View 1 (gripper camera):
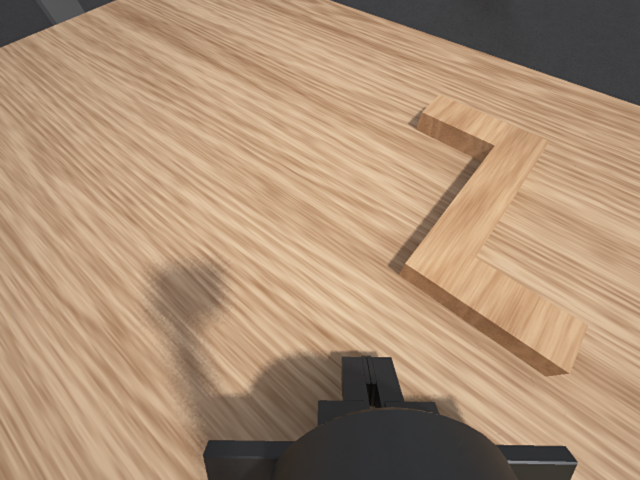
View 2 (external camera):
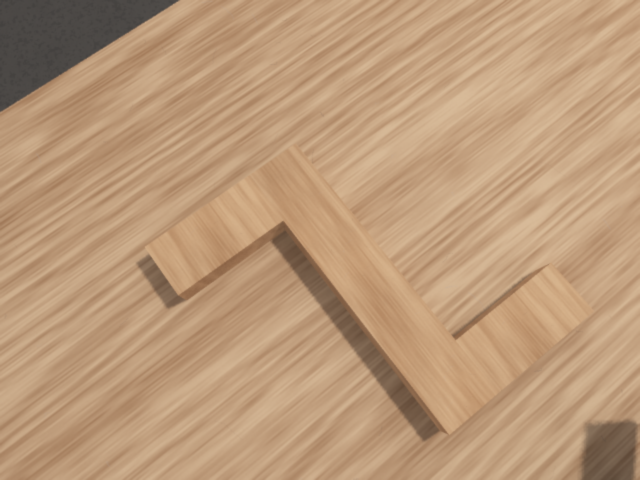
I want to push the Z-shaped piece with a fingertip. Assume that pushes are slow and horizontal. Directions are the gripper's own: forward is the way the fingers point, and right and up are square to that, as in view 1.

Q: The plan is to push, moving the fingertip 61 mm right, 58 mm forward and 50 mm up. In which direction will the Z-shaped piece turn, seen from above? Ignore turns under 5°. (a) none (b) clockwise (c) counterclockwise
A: a

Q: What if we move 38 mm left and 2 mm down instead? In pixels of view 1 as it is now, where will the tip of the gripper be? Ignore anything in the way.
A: [292, 368]
